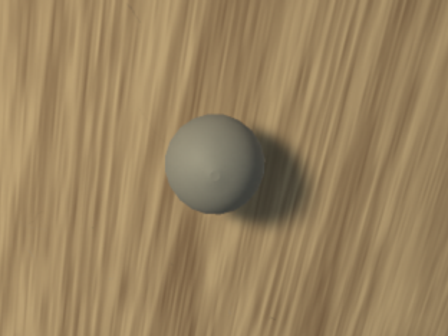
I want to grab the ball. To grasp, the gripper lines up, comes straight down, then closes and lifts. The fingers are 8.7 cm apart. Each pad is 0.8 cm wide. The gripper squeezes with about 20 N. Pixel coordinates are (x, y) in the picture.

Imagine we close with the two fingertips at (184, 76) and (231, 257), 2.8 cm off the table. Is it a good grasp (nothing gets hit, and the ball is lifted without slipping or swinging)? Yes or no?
Yes
